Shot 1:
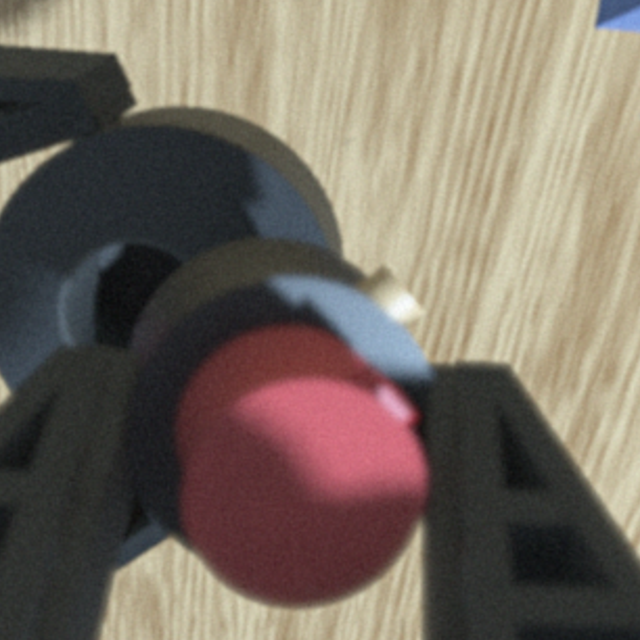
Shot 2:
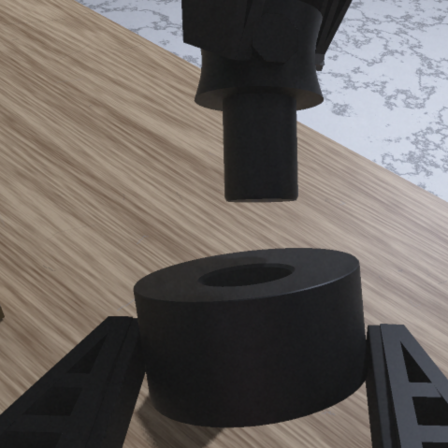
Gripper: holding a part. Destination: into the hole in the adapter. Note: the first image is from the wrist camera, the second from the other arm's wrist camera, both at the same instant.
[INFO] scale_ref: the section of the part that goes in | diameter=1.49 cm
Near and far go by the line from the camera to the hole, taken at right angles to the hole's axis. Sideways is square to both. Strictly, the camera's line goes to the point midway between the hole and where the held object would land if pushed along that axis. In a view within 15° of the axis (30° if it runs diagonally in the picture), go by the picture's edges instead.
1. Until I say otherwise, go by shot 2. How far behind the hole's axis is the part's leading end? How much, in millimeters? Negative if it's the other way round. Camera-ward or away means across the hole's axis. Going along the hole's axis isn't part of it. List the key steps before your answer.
Shot 2: leading end at (261, 200), hole at (246, 274)
Shot 1: leading end at (251, 316), hole at (134, 313)
Let g be the gap along the axis, d the offset away from shot 2's camera, and s the offset to the right in shot 2
s ≈ 4.4 mm
In shot 2 it looks 14.4 mm out along the axis: 0.98 g + 0.21 d = 14.4
In shot 1 it looks -6.8 mm out along the axis: 0.3 g - 0.85 d + 0.43 s = -6.8
Solving: g = 11.6 mm, d = 14.3 mm
Answer: +14.3
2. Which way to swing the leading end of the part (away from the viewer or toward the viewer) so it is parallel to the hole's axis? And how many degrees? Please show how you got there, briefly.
If it were straight, the part would be seen about 84° from end-on
It's seen about 93° from end-on
Its tail end leans 93 - 84 = 9° away from the viewer, so its leading end points toward the viewer
Answer: Away, 9°
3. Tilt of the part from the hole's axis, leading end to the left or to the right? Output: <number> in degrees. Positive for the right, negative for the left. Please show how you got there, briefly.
Leading end at (261, 200)
30 mm back along its center line: (258, 51)
If it were straight, that would be at (244, 47)
The difference has a component of 13.7 px to the right
At about 5.06 px/mm, that's 13.7 / 5.06 = 2.7 mm
Its tail end leans asin(2.7 / 30) = 5° that way, so its leading end points to the left
Answer: -5
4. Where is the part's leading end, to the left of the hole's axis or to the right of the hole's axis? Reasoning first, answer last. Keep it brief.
Leading end at (261, 200), hole at (246, 274)
Gap along the axis ≈ 11.7 mm
Pushed straight in, it lands at (267, 256)
Its miss has a component of 22.8 px to the right
Scale that way ≈ 5.14 px/mm
Offset = 22.8 / 5.14 = 4.4 mm
Answer: Right
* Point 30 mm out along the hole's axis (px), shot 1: (78, 391)
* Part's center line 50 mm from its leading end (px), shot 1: (305, 494)
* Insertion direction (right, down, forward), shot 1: [-0.01, -0.18, 0.98]
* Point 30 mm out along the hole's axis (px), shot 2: (227, 106)
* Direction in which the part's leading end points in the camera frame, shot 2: [0.02, 1.00, 0.04]
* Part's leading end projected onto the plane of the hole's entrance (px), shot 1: (261, 291)
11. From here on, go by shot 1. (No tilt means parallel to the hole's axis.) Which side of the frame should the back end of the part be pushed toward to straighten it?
Left
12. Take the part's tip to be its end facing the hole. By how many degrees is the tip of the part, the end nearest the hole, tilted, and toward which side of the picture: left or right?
9° to the left
